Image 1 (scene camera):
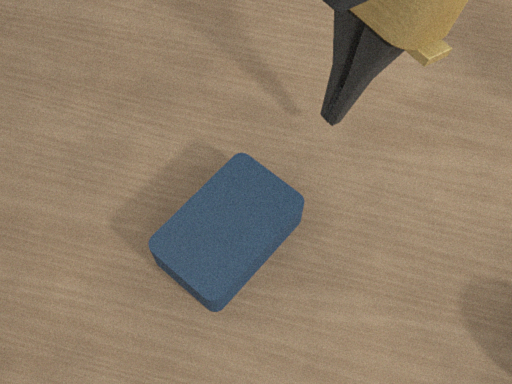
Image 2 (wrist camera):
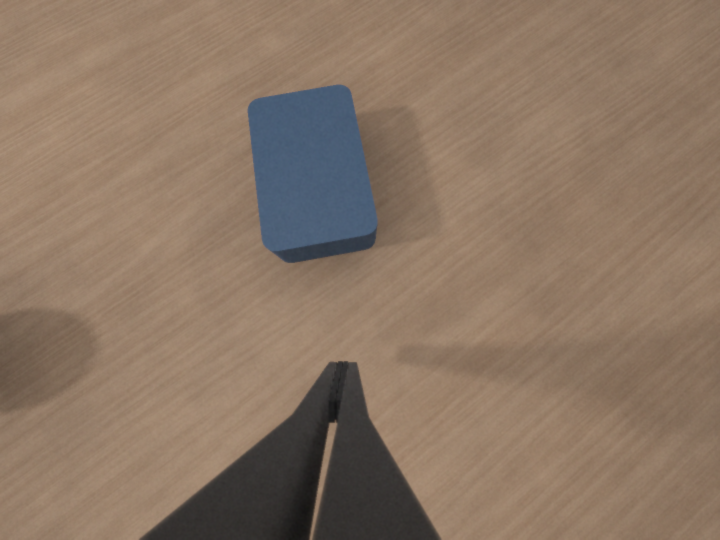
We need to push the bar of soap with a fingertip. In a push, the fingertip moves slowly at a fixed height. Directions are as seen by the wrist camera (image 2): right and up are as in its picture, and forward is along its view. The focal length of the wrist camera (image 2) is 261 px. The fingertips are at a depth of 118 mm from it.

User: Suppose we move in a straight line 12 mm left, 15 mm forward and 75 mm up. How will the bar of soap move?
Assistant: It slides along with almost no turn.

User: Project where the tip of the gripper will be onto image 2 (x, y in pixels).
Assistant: (321, 211)

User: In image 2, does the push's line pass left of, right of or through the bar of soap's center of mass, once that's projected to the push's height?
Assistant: Through it

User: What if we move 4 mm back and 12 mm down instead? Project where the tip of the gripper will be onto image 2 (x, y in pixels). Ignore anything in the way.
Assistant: (341, 399)

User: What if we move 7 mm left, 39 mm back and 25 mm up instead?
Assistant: (313, 336)
